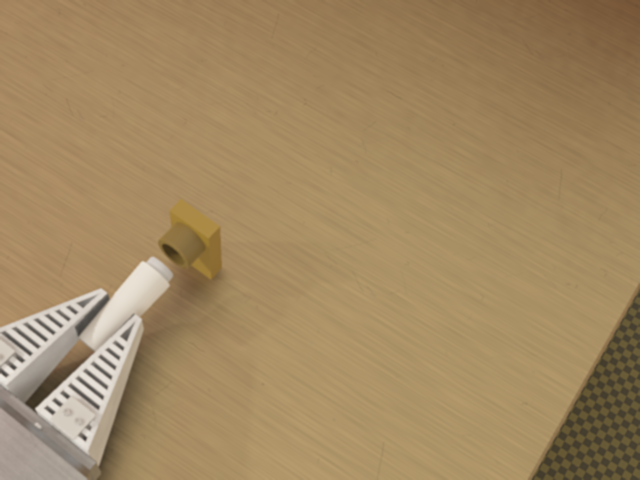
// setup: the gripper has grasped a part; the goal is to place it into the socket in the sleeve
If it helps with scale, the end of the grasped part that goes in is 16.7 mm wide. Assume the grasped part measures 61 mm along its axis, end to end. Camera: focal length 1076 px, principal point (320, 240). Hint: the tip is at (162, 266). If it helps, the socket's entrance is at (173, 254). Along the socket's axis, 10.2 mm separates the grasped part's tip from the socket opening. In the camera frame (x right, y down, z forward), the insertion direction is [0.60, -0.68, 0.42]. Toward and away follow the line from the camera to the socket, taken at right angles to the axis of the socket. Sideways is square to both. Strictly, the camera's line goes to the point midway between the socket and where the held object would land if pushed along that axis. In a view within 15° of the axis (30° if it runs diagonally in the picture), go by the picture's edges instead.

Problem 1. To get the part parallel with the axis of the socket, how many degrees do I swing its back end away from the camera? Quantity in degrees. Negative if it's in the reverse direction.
-10

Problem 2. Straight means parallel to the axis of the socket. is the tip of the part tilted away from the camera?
no
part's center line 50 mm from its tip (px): (103, 332)
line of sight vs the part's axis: 82°
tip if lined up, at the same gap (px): (161, 266)
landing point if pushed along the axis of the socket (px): (174, 254)
